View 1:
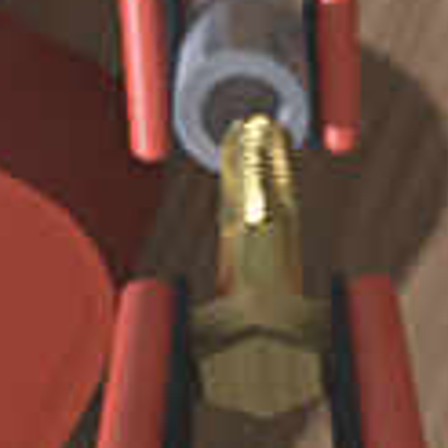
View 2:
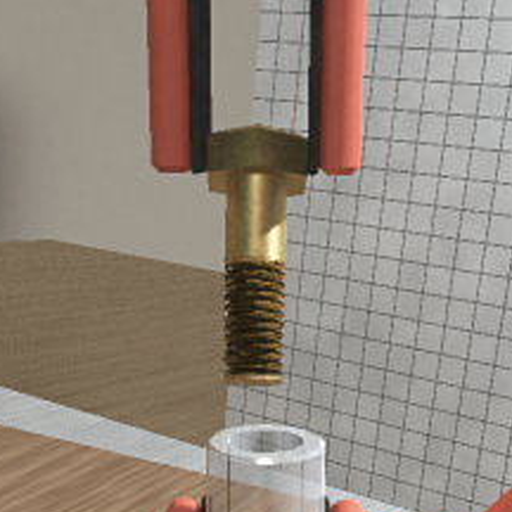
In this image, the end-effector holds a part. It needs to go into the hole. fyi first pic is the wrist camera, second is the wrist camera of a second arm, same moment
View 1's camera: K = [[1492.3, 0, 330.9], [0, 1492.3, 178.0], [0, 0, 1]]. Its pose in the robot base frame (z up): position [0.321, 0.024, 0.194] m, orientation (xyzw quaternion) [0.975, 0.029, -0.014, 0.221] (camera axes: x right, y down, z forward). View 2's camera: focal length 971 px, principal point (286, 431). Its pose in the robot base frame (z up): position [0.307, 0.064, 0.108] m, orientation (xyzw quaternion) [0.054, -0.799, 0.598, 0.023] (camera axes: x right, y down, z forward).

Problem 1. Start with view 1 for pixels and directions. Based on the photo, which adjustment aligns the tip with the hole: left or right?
Left

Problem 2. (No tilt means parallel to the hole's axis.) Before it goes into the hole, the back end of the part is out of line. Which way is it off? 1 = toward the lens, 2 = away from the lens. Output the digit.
2

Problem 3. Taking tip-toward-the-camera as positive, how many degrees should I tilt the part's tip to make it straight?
-21 degrees

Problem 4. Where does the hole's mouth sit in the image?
(243, 115)

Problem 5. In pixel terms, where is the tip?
(258, 141)

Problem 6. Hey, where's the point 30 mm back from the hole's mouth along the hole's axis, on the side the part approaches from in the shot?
(242, 291)

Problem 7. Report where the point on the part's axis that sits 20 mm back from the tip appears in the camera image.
(261, 341)

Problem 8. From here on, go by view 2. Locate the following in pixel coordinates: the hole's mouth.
(265, 440)

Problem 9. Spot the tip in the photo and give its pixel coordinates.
(252, 382)

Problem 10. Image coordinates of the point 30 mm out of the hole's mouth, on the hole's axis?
(267, 111)

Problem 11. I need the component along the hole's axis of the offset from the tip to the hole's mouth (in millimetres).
5.7 mm

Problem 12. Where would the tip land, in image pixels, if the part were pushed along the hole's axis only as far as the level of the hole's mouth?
(252, 440)

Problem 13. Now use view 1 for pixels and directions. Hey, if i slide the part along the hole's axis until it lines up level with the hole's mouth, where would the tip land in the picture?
(258, 114)

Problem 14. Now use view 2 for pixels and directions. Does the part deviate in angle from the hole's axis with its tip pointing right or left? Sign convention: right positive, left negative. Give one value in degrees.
-1

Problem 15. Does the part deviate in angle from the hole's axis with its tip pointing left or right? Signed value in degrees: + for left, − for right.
1
